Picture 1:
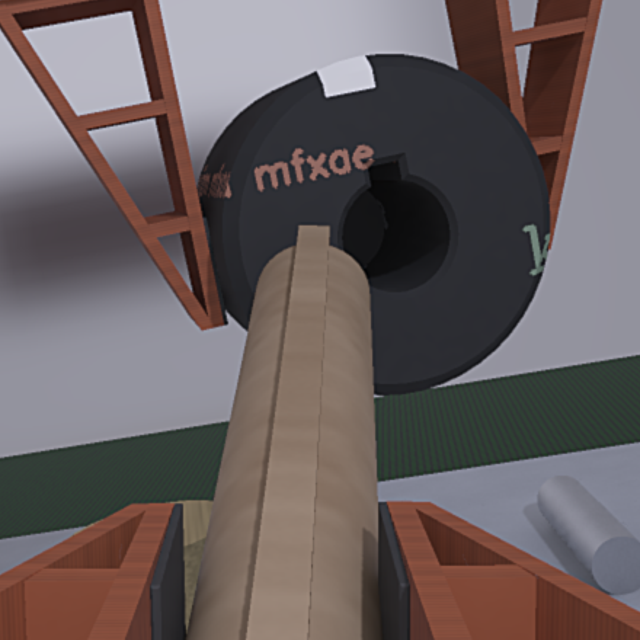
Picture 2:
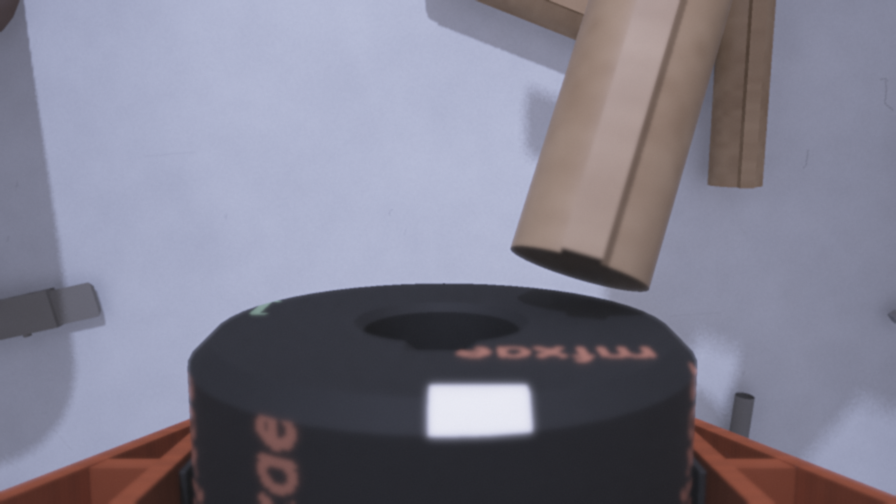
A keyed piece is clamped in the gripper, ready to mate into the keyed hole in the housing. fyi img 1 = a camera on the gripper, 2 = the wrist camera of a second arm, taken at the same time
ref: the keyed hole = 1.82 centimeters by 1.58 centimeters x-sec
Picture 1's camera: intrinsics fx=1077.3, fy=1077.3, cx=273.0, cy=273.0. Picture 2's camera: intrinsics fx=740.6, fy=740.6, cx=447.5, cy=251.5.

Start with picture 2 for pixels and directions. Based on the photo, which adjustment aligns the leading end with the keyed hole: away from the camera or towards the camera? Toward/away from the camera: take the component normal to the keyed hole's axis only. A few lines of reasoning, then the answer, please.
Picture 2: leading end at [578, 269], keyed hole at [441, 320]
Picture 1: leading end at [312, 296], keyed hole at [398, 236]
Let g be the gap along the axis, d the offset away from picture 2's camera, and s the offset to the right in picture 2
s ≈ 14.0 mm
In picture 2 it looks 5.4 mm out along the axis: 0.97 g + 0.23 d - 0.02 s = 5.4
In picture 1 it looks 9.5 mm across the axis (down is positive): 0.96 d + 0.26 s = 9.5
Solving: g = 4.4 mm, d = 6.1 mm
So: towards
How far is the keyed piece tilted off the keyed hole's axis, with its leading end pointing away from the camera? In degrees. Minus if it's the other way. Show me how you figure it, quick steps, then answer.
If it were straight, the keyed piece would be seen about 81° from end-on
It's seen about 99° from end-on
Its back end leans 99 - 81 = 18° away from the camera, so its leading end points towards the camera
So: -18
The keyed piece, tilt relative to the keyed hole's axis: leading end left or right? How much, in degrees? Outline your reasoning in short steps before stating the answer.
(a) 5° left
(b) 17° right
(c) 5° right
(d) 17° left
Leading end at [578, 269]
20 mm back along its center line: [630, 96]
If it were straight, that would be at [583, 76]
The difference has a component of 54.4 px right
At about 9.56 px/mm, that's 54.4 / 9.56 = 5.7 mm
Its back end leans asin(5.7 / 20) = 17° that way, so its leading end points left
So: d
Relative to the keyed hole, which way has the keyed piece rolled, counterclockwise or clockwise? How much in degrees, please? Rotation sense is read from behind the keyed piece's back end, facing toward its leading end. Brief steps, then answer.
Across its leading end, its midline runs from [510, 249] to [648, 289]
Matched to the keyed hole, that would run from [511, 247] to [645, 291]
So it's rolled about 11° clockwise
So: clockwise, 11°
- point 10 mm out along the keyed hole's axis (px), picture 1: [422, 240]
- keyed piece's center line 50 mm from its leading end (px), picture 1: [294, 521]
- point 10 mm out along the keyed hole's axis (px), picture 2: [441, 221]
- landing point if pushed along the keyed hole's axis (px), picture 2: [577, 309]
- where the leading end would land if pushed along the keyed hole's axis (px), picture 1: [305, 293]
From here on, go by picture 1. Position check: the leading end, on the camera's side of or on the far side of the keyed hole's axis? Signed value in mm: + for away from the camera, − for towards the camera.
-10.8
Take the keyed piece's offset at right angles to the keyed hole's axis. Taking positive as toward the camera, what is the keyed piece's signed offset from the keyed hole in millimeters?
+10.8 mm
